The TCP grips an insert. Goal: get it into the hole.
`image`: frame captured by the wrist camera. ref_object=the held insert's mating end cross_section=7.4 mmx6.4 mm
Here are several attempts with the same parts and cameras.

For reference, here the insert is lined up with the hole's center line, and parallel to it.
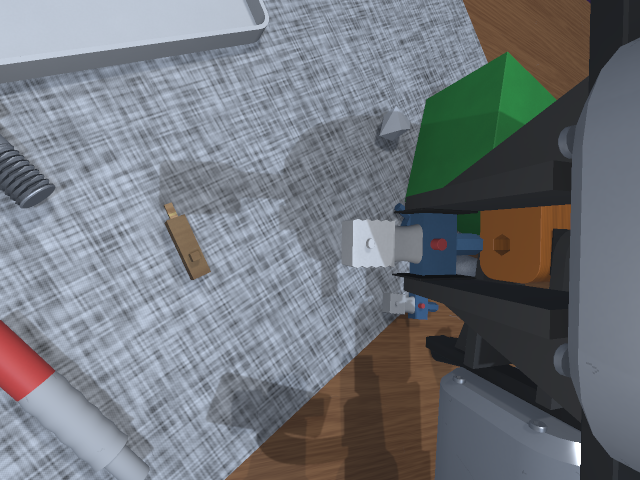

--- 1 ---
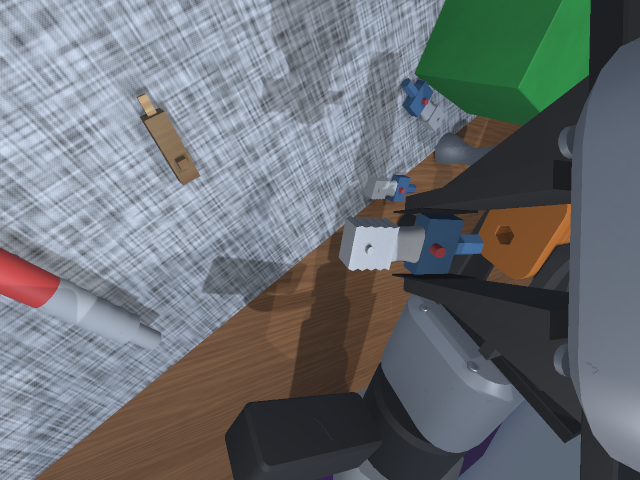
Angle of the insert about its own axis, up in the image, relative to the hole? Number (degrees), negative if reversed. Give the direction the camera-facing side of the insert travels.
12
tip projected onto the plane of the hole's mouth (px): (509, 238)
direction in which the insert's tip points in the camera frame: [0.94, 0.01, 0.35]
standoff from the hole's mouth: 17.4 mm

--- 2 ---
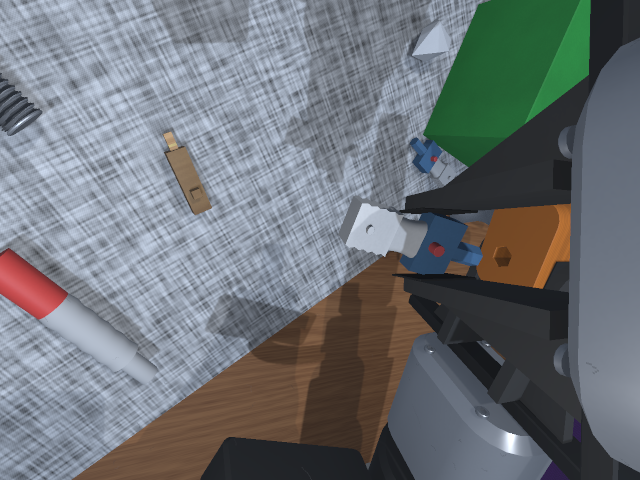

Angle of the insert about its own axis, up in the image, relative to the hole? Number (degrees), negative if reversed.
0
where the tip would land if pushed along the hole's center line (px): (502, 256)
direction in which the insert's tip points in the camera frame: [0.91, 0.24, 0.34]
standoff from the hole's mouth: 12.5 mm

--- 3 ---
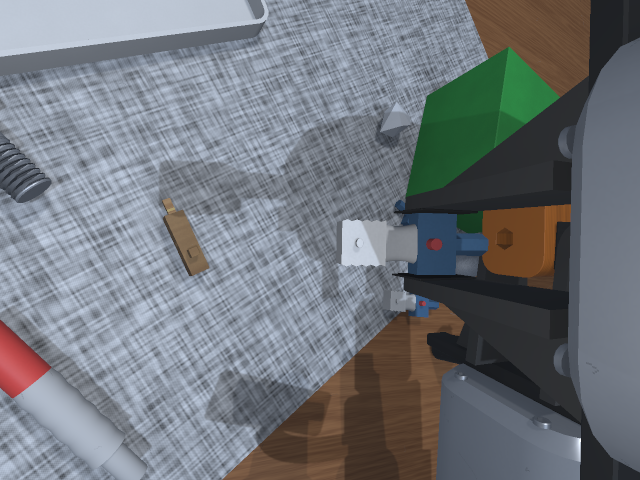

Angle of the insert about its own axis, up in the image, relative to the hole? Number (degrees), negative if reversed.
0
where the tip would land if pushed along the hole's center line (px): (508, 245)
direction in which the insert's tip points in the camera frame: [0.99, 0.02, 0.16]
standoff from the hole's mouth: 11.7 mm

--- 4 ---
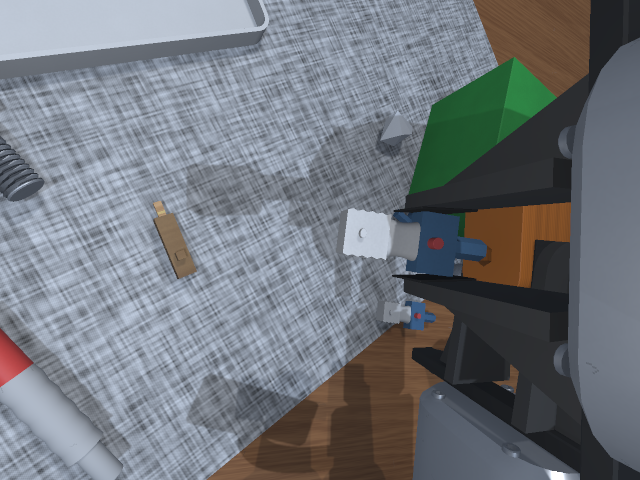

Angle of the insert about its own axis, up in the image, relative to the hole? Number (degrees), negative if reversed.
0
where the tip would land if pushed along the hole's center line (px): (484, 251)
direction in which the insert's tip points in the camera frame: [0.97, 0.13, 0.22]
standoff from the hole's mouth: 1.5 mm

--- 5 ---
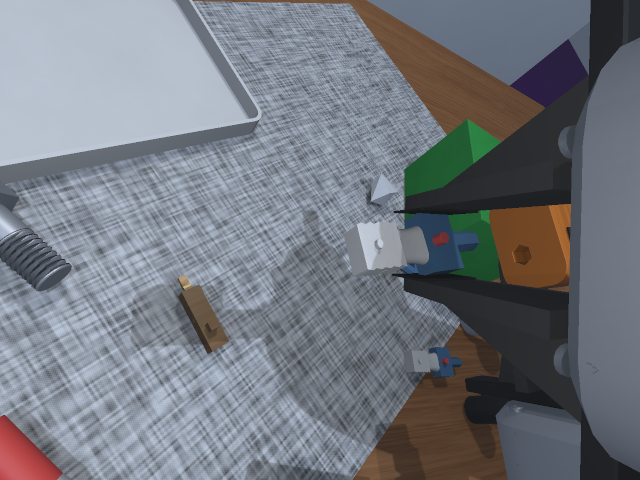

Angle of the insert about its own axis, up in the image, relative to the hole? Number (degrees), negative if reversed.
2
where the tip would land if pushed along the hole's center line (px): (514, 240)
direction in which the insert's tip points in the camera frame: [0.88, -0.06, 0.47]
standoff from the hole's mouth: 22.0 mm

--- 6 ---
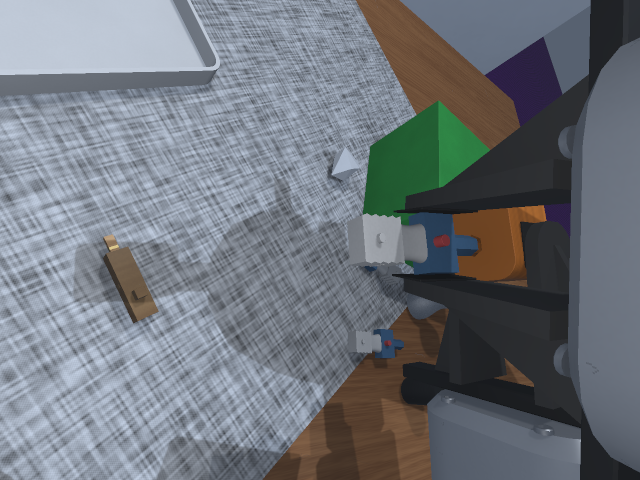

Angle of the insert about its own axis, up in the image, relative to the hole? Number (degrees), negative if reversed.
0
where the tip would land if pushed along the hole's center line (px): (472, 245)
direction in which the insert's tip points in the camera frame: [0.87, 0.04, 0.48]
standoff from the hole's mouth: 1.2 mm

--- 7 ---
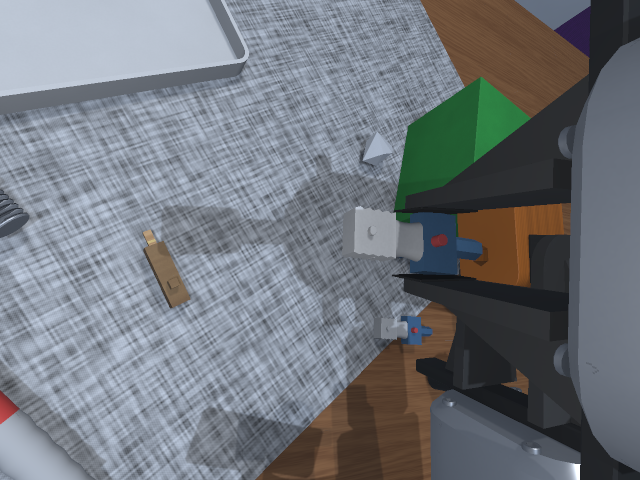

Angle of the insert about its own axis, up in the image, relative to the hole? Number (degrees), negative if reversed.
5
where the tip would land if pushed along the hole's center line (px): (479, 250)
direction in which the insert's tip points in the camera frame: [0.92, 0.12, 0.36]
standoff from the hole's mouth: 1.7 mm
